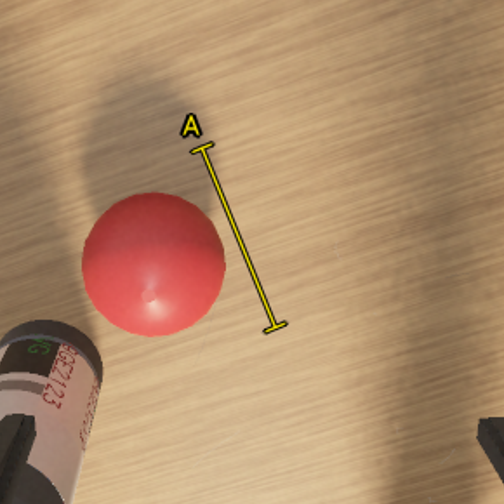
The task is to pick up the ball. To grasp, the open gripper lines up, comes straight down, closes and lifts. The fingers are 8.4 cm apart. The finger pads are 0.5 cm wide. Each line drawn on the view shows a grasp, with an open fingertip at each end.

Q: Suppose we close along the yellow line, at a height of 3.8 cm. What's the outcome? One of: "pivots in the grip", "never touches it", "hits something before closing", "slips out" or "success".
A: never touches it
